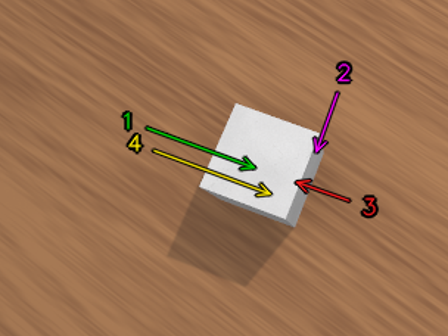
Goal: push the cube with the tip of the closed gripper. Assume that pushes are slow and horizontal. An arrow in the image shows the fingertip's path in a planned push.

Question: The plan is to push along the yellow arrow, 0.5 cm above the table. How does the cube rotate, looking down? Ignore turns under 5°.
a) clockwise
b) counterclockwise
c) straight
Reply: b
